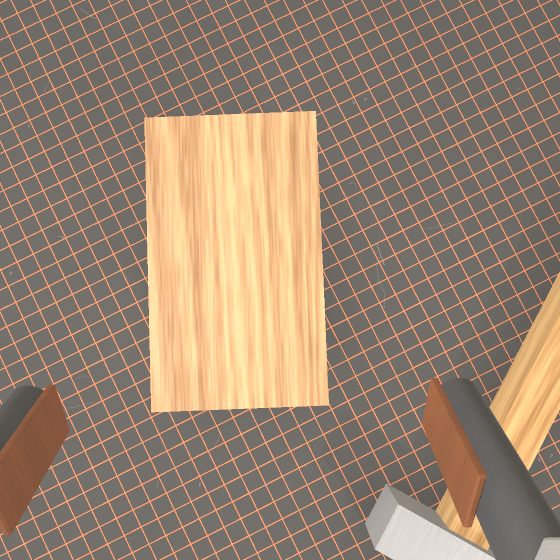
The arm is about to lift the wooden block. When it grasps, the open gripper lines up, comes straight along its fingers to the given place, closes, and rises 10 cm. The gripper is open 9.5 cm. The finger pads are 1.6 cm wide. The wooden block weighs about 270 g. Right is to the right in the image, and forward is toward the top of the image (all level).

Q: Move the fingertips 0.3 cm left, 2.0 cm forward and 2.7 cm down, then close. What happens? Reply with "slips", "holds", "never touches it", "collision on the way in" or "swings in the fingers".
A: holds

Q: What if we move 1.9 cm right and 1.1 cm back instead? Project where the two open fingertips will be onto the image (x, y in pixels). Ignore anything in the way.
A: (135, 448) and (499, 442)

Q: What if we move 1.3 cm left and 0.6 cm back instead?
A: (11, 429) and (374, 423)

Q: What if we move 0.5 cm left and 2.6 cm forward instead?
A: (45, 308) and (403, 302)

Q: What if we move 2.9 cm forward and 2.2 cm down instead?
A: (101, 298) and (400, 293)

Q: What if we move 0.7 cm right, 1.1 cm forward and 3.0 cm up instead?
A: (25, 385) and (514, 376)

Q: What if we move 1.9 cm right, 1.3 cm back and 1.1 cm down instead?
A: (148, 445) and (480, 439)
